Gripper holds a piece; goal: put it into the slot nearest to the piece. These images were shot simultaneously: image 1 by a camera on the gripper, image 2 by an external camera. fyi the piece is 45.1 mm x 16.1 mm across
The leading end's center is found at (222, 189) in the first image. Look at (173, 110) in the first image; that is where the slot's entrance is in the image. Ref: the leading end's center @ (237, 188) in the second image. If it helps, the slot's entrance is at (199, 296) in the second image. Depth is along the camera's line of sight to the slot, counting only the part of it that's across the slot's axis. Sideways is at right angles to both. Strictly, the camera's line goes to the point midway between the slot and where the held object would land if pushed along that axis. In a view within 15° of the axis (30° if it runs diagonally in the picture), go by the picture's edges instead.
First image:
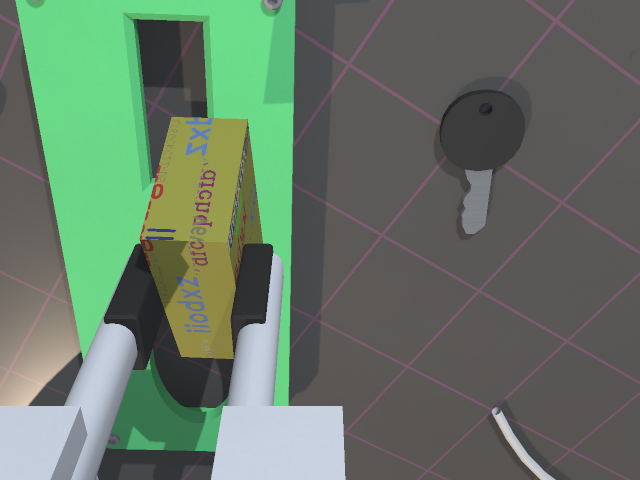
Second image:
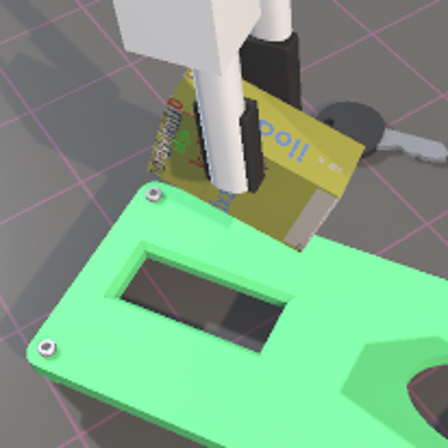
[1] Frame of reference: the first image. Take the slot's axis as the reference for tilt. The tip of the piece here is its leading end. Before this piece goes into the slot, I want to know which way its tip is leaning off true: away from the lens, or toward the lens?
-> Toward the lens
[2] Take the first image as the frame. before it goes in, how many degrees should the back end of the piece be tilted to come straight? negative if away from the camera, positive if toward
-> +21°
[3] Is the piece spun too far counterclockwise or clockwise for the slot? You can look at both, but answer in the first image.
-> Counterclockwise
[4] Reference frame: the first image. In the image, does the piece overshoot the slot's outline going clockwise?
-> No.
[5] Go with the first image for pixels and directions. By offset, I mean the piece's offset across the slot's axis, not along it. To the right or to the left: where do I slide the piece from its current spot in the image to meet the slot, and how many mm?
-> To the left, 18.2 mm
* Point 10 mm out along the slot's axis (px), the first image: (166, 124)
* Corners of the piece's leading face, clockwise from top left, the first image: (171, 116), (247, 118), (263, 248), (202, 245)
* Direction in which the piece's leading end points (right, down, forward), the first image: [0.05, -0.79, 0.61]
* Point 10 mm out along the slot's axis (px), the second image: (194, 276)
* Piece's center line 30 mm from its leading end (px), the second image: (265, 130)
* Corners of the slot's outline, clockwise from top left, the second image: (143, 246), (287, 299), (259, 350), (112, 292)
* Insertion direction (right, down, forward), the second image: [0.04, 0.61, 0.79]
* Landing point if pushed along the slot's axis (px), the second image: (247, 258)
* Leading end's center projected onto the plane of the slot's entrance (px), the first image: (236, 135)
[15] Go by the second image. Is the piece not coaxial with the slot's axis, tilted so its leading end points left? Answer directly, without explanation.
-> Yes
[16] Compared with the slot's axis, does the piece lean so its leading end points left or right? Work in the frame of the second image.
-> Left
